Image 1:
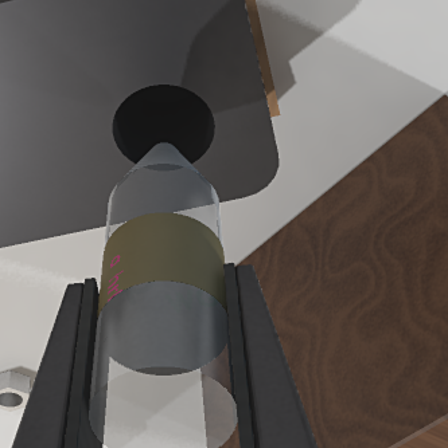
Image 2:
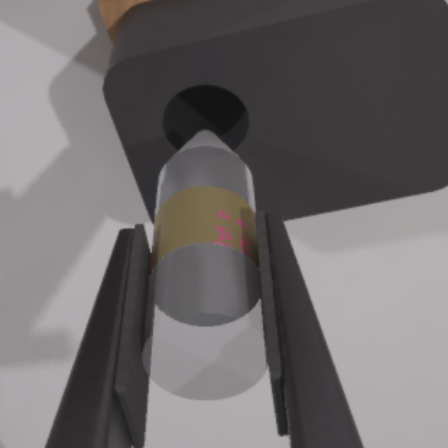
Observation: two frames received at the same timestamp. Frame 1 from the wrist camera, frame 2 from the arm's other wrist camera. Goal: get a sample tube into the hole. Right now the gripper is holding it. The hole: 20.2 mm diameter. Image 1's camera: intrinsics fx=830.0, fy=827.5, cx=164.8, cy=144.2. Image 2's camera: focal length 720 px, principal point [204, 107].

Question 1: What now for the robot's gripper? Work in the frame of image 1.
It's lined up and straight, so slide it straight in.
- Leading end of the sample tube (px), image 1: [164, 153]
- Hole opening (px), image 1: [163, 129]
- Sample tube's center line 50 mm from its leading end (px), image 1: [163, 355]
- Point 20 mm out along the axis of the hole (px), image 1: [163, 190]
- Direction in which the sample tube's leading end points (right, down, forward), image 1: [0.00, -0.55, 0.83]
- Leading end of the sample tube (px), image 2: [205, 139]
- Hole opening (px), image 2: [205, 122]
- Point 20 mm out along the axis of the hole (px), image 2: [205, 173]
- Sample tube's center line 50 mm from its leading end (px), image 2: [205, 307]
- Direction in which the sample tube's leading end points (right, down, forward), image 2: [0.00, -0.51, 0.86]
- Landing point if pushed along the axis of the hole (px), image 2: [205, 121]
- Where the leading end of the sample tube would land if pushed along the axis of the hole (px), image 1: [163, 131]
